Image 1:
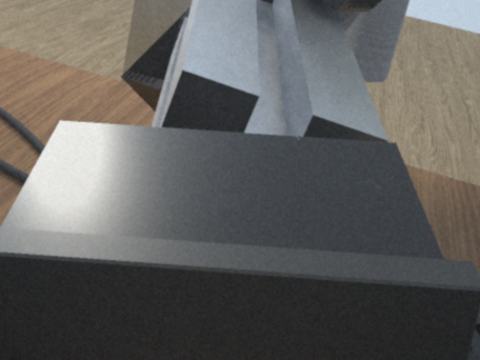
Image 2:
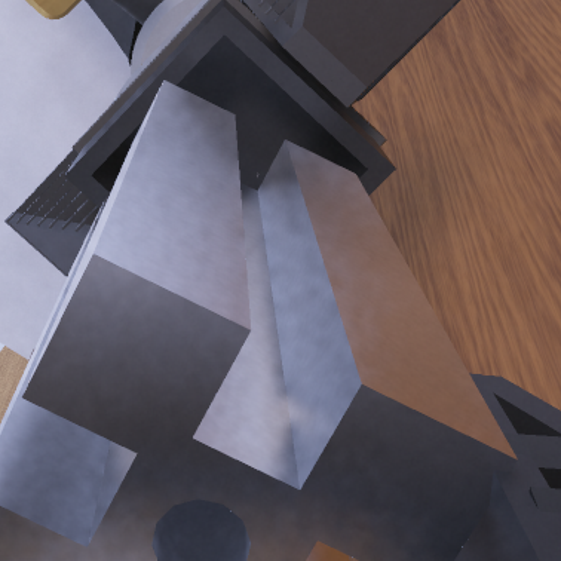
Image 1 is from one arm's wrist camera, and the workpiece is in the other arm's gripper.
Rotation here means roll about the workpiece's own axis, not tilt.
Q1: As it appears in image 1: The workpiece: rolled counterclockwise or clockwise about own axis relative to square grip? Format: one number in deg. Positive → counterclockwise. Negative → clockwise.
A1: 24
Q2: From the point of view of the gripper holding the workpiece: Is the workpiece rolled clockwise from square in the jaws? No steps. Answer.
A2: Yes
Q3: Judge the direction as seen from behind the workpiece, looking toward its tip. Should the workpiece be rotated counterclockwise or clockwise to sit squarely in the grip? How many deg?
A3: Counterclockwise, 24°
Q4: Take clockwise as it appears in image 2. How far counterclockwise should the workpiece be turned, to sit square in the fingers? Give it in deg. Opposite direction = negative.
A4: 24
